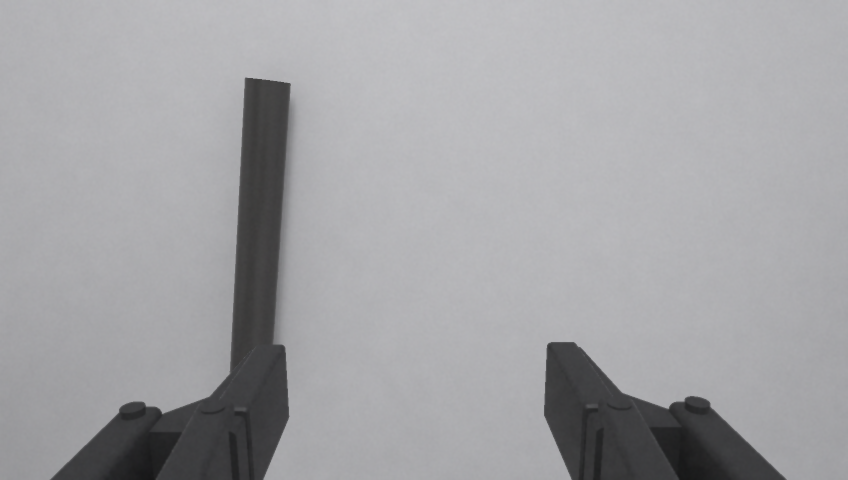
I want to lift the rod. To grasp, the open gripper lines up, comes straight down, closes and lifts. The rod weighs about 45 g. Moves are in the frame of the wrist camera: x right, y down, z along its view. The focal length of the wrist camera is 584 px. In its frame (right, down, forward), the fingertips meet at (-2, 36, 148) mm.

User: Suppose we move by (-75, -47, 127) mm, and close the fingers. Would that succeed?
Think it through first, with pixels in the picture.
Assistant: Open fingertips: (191, 216) and (330, 216)
Their height above the table: 8 mm
Way in: clear.
The fingers overlap it by 12 mm from their tips.
Width at the pads: 21 mm
Once gripped, the pads press on it head-on.
Weight: about 45 g
Center of mass: (257, 257), 19 mm horizontally from the middle of where it's gripped
The pads can hold that.
Answer: Yes.

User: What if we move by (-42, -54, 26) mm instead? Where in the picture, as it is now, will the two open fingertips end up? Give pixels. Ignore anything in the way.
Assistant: (165, 176) and (384, 176)

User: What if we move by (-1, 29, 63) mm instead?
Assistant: (325, 421) and (505, 419)
